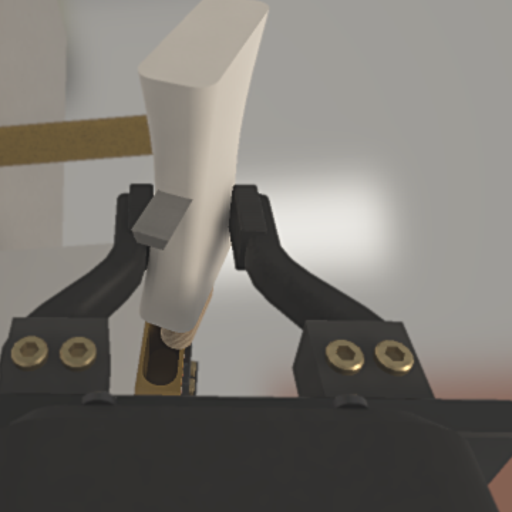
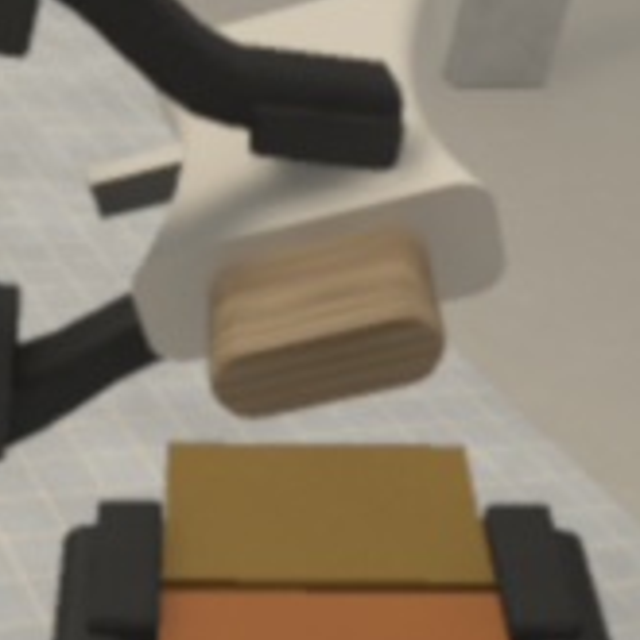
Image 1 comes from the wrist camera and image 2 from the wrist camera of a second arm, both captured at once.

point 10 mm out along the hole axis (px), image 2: (306, 433)
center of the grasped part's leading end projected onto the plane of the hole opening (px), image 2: (334, 442)
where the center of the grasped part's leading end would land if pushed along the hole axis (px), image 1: (185, 343)
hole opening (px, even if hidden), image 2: (311, 494)
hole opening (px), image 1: (162, 346)
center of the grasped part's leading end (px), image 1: (187, 315)
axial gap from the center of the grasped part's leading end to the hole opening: 12 mm
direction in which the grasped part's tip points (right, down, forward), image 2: [-0.01, 0.64, -0.77]
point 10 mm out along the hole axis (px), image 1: (163, 323)
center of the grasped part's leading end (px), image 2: (327, 369)
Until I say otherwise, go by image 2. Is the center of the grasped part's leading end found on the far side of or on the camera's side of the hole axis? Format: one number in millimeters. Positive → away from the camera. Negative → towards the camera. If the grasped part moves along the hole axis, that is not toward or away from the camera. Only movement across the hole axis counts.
-6
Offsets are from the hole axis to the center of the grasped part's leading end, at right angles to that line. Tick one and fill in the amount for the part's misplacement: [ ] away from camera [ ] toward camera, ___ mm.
Toward camera, 6 mm
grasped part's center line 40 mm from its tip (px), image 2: (307, 183)
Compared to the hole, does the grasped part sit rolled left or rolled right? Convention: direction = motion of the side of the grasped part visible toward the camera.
left
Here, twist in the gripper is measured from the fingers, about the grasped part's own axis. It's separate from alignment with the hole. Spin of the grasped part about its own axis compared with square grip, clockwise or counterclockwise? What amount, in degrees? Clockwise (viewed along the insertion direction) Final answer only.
clockwise, 22.9 degrees
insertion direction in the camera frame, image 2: [-0.01, 0.64, -0.77]
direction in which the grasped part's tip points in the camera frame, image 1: [0.00, 0.78, 0.63]
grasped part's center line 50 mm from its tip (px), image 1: (199, 161)
